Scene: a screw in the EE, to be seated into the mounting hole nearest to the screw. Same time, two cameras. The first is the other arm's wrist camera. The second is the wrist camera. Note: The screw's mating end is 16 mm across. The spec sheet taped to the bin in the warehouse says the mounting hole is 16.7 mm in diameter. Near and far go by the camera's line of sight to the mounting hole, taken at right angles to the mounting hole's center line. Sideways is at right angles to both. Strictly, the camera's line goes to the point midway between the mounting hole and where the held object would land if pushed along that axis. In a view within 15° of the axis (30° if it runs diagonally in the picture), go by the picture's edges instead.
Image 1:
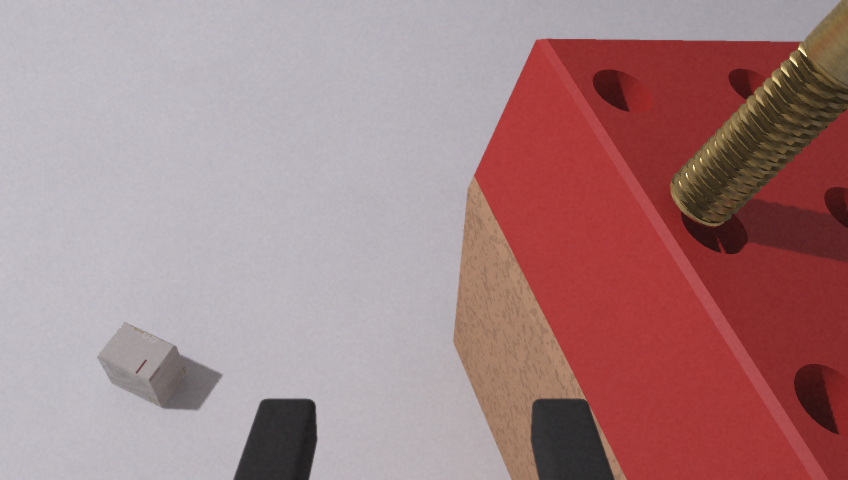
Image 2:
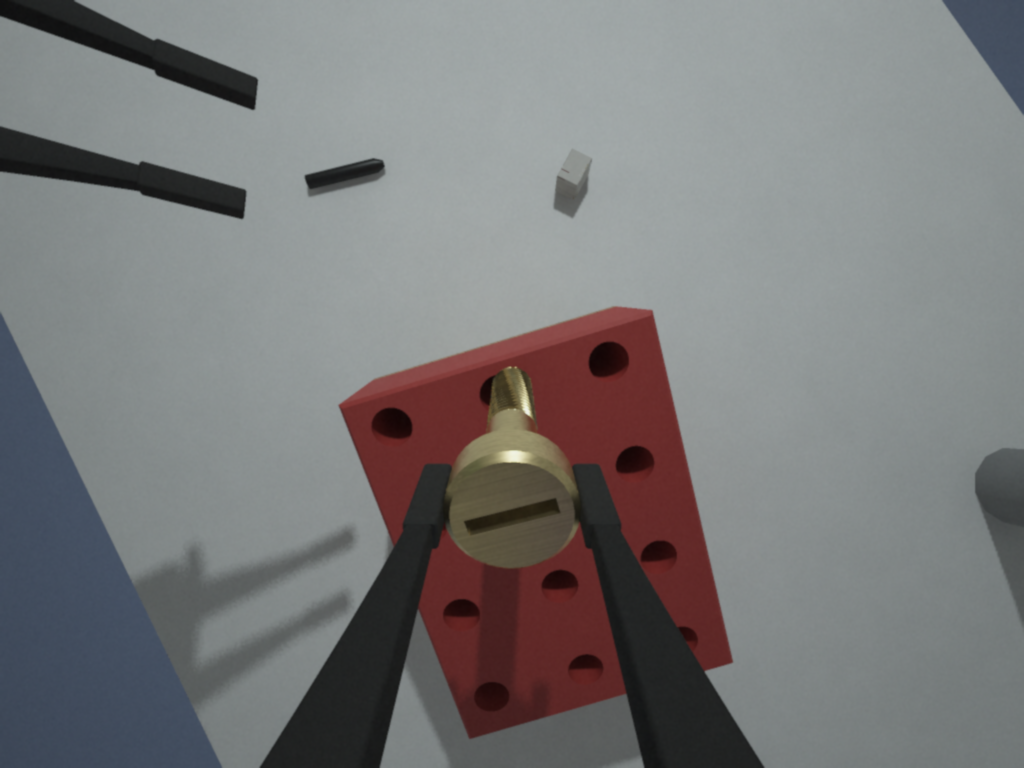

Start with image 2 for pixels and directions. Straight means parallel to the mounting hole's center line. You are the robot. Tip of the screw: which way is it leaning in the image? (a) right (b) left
a
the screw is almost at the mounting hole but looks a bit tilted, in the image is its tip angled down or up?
its tip is angled up.
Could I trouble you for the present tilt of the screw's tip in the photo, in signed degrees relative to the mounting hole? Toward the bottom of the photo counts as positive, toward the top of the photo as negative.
-8°
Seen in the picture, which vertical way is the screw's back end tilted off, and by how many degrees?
Down, 8°
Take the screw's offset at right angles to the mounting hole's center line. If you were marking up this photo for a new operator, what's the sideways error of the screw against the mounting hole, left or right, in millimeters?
Right, 5 mm
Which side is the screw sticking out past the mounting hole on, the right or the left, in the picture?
right
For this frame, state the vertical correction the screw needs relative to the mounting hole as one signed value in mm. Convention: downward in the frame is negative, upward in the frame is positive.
-4 mm
